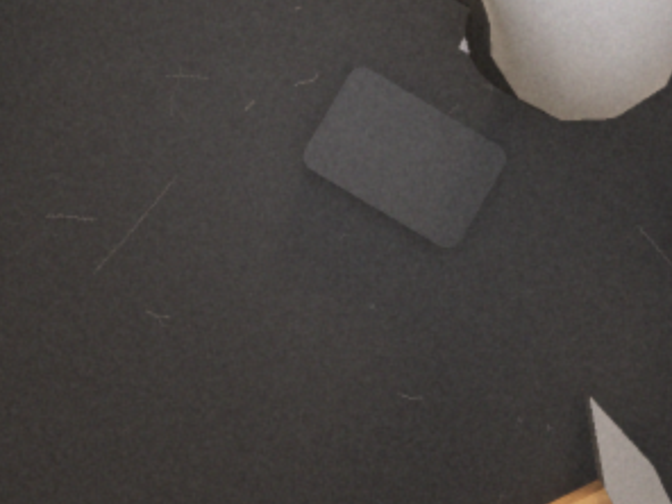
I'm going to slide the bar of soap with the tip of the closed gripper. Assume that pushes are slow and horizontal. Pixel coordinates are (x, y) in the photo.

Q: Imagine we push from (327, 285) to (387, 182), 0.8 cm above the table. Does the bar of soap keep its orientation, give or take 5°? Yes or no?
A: Yes
